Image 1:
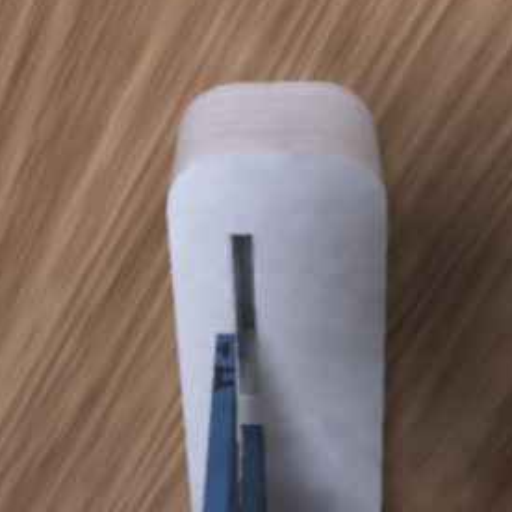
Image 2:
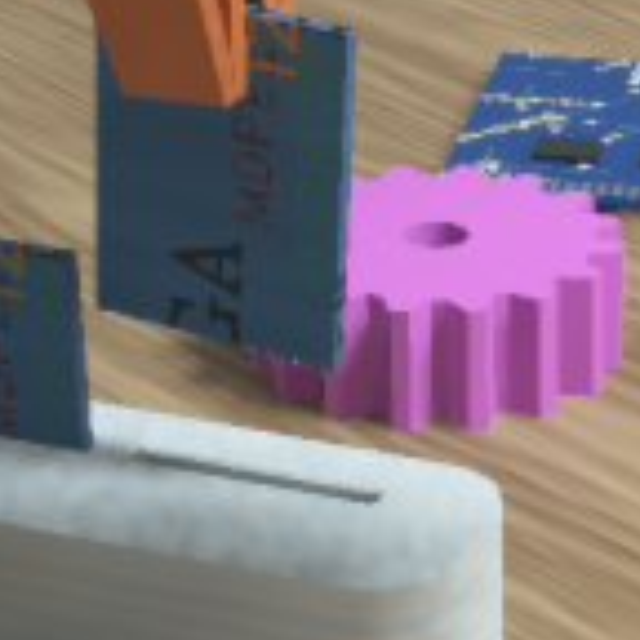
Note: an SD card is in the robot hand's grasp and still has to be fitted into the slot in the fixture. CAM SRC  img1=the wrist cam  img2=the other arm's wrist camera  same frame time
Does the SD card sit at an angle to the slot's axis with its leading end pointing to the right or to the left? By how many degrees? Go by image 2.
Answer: Left, 4.1 degrees
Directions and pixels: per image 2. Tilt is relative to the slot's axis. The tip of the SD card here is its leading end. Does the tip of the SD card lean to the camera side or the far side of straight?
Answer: It leans to the far side, by 2.6°.
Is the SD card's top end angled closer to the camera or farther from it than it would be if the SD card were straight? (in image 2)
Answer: It's angled closer to the camera.
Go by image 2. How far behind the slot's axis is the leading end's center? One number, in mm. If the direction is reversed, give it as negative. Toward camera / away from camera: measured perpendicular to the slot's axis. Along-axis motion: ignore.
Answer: 3.4
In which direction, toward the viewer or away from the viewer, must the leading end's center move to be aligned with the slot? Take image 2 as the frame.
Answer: Toward
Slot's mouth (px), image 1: (245, 320)
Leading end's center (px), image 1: (228, 422)
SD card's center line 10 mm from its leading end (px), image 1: (224, 487)
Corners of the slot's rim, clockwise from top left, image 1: (230, 236), (252, 236), (259, 396), (239, 397)
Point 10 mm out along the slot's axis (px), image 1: (243, 378)
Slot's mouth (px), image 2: (256, 474)
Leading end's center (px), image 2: (218, 336)
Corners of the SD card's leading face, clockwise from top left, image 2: (95, 309), (106, 300), (342, 363), (332, 373)
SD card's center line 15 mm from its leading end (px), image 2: (221, 185)
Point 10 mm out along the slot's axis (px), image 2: (251, 376)
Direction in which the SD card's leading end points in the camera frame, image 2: [-0.11, 0.83, 0.55]
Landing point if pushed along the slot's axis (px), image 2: (225, 459)
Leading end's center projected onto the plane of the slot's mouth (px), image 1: (232, 346)
